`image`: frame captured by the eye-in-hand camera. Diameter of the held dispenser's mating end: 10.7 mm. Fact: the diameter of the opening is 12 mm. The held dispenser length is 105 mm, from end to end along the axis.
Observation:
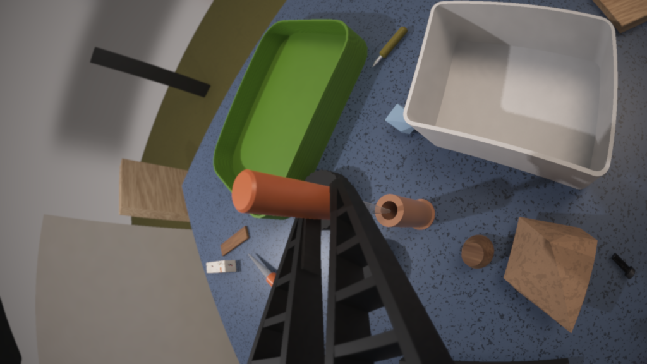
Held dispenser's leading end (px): (389, 211)
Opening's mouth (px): (389, 210)
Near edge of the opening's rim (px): (397, 211)
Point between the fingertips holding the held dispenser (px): (325, 197)
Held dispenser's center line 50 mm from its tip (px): (340, 204)
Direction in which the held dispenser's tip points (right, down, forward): [0.65, 0.14, 0.74]
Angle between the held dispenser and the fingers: 63°
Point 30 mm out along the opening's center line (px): (362, 206)
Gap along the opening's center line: 0 mm
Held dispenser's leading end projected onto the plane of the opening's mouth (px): (389, 211)
